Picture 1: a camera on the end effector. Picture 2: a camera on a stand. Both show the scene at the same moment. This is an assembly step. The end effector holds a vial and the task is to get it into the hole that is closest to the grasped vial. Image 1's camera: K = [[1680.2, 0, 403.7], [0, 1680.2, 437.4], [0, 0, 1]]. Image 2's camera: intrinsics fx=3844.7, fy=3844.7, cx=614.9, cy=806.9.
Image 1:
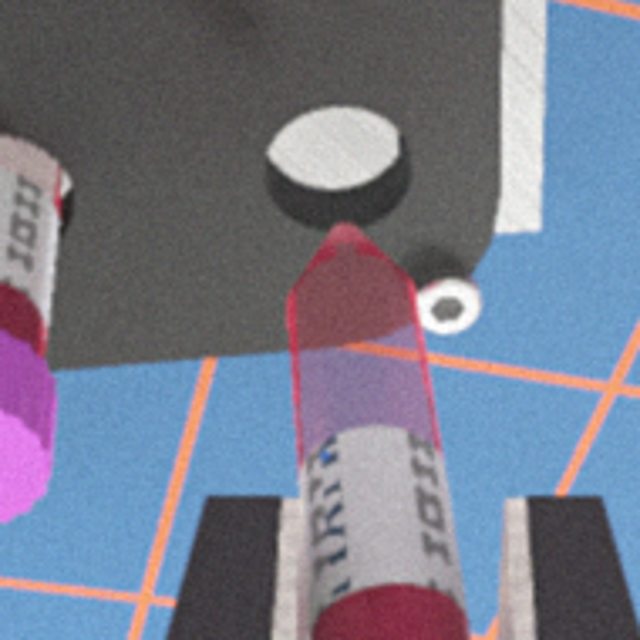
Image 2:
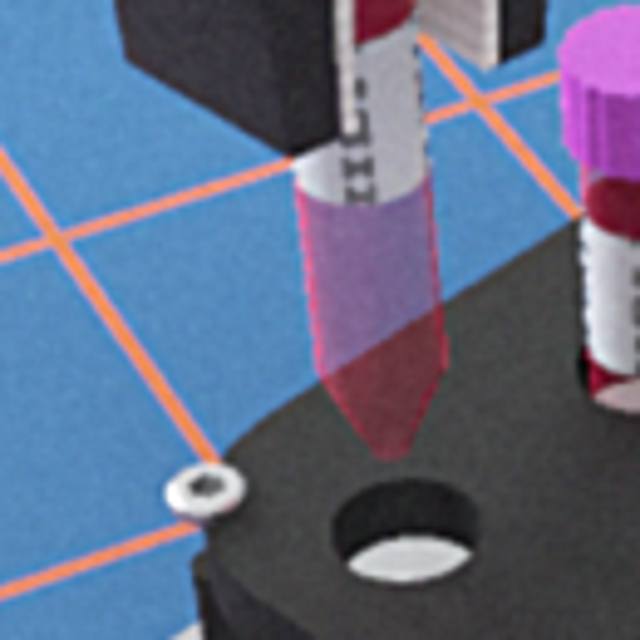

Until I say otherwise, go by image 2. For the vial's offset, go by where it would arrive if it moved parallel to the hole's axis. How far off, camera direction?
0.9 mm too far from the camera.

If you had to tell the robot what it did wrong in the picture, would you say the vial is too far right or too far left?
I'd say it's too far left.

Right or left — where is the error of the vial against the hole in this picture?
Left
